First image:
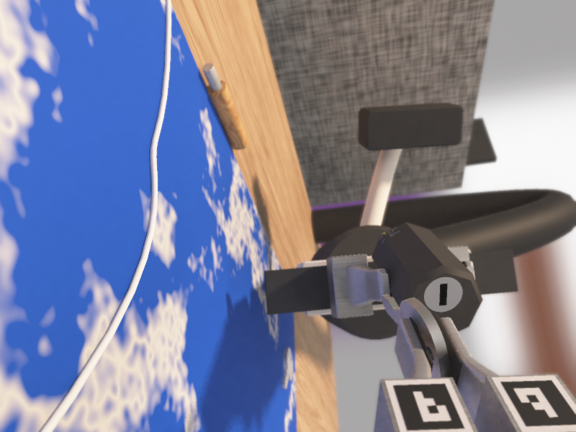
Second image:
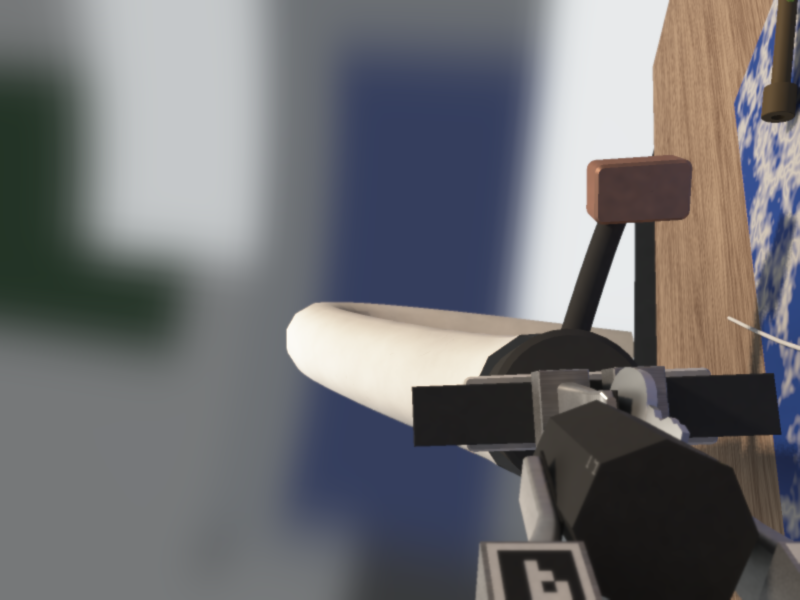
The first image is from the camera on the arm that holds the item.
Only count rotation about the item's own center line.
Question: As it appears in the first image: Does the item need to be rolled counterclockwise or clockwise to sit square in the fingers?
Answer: clockwise

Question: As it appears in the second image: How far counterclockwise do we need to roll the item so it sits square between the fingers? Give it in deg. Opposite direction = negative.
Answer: +14
